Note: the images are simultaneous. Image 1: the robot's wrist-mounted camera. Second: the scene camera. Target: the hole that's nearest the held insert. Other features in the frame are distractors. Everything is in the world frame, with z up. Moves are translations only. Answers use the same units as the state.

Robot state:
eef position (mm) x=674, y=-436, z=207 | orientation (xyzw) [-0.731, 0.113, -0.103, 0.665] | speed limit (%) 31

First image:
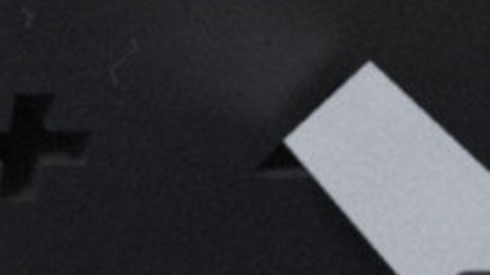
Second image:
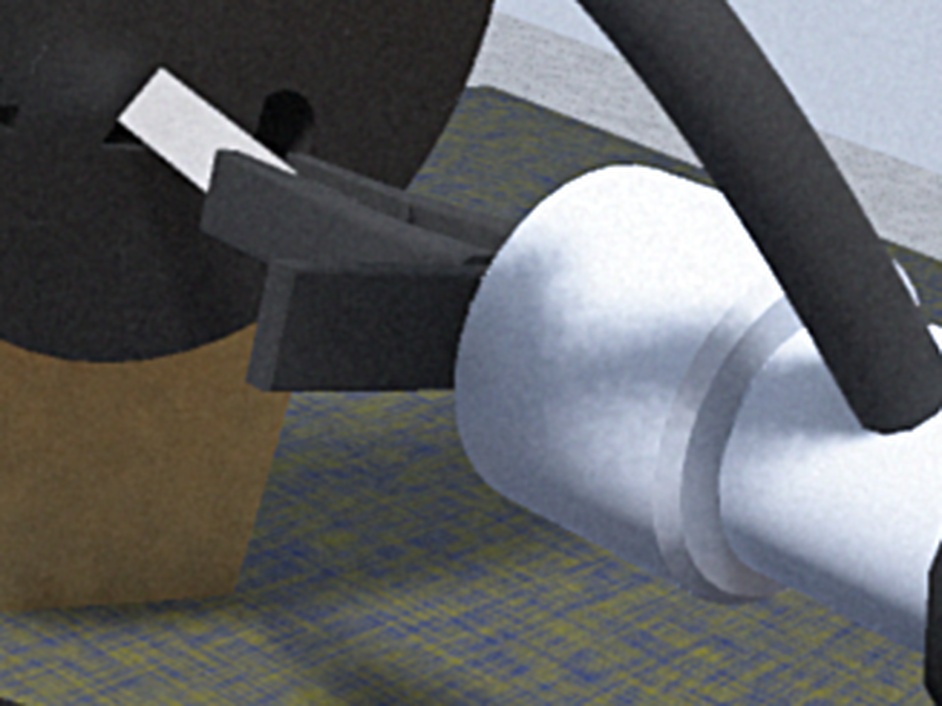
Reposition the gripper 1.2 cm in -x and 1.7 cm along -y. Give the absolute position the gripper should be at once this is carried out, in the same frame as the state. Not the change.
x=662, y=-453, z=207
